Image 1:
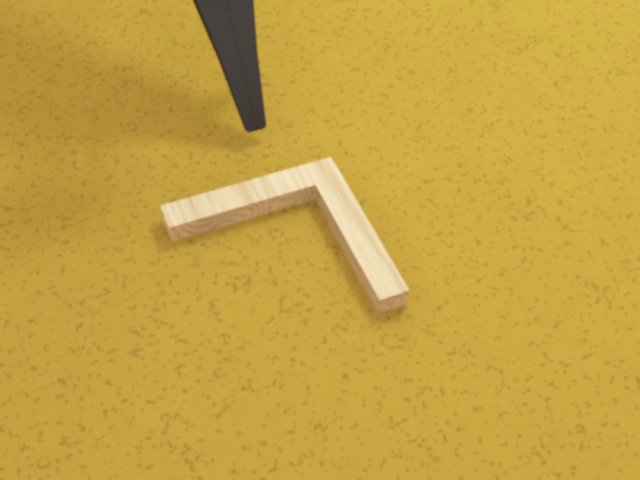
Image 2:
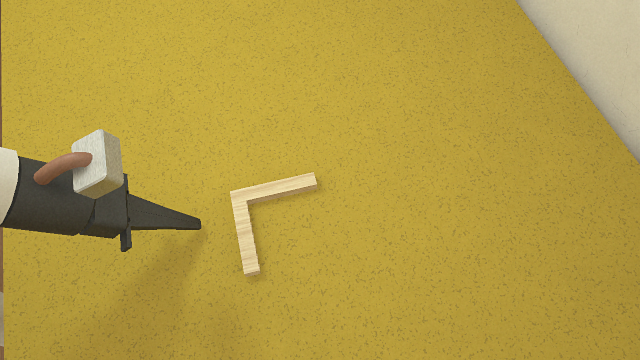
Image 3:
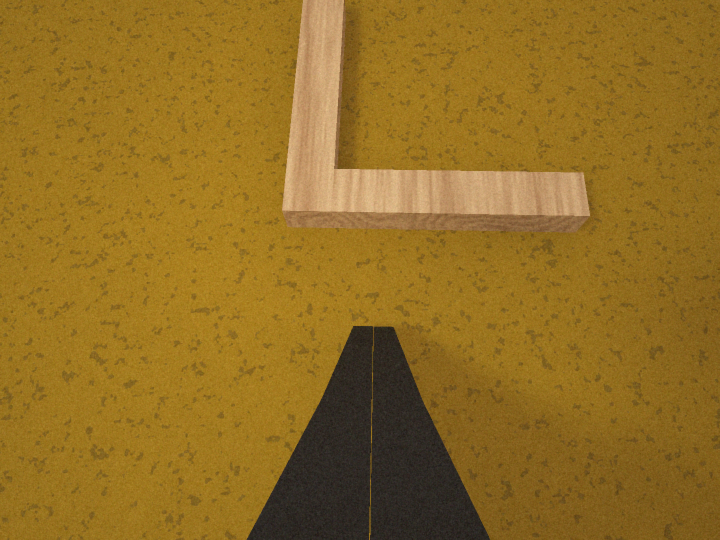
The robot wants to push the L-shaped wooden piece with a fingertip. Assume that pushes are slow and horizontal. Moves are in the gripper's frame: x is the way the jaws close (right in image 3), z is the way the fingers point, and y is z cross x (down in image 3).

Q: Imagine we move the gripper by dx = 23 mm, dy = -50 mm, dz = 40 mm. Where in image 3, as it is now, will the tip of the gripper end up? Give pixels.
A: (435, 174)

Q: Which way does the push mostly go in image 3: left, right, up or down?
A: up

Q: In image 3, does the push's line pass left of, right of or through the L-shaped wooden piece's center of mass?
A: Right of it

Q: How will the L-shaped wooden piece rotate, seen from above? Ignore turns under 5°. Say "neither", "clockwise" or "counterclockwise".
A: counterclockwise
